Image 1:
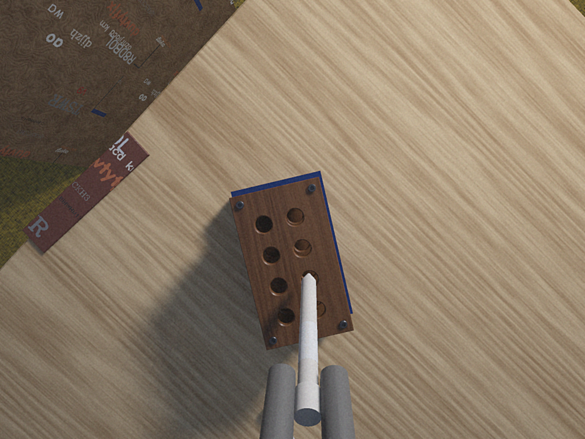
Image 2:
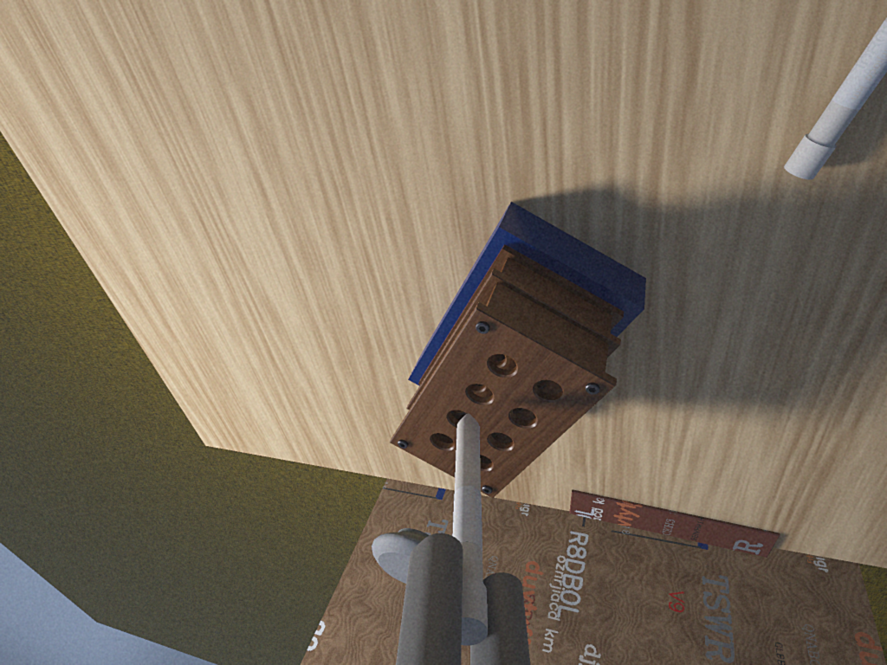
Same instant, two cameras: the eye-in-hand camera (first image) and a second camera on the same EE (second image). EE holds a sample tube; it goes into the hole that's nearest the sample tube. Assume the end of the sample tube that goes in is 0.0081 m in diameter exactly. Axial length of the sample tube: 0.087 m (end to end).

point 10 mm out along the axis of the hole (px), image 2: (472, 413)
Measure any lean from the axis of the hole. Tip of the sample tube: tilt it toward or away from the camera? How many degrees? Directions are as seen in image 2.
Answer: Toward, 18°
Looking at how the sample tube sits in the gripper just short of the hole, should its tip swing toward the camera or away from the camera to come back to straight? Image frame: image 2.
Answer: Its tip should swing 18° toward the camera.
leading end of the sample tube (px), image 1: (308, 274)
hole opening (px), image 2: (479, 394)
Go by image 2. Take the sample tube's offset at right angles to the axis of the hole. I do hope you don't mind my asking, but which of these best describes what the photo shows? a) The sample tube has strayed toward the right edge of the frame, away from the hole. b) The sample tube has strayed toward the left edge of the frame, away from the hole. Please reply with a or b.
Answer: b
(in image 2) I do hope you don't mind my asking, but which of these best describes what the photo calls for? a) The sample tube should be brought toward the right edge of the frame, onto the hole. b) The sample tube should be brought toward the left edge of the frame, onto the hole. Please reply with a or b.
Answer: a
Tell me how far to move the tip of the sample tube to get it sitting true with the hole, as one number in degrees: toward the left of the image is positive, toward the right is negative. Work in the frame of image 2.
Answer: -11°
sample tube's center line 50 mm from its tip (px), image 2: (467, 512)
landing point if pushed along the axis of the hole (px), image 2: (473, 400)
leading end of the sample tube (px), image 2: (468, 415)
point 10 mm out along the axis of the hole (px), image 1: (310, 283)
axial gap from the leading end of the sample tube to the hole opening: 8 mm
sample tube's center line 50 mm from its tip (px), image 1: (308, 338)
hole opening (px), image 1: (309, 279)
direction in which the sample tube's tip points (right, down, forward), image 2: [0.05, -0.43, 0.90]
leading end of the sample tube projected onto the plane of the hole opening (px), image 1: (308, 271)
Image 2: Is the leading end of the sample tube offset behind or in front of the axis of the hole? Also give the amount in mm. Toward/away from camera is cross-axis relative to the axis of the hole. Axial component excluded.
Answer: behind, 5 mm
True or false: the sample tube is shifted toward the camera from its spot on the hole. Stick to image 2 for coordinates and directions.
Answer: False
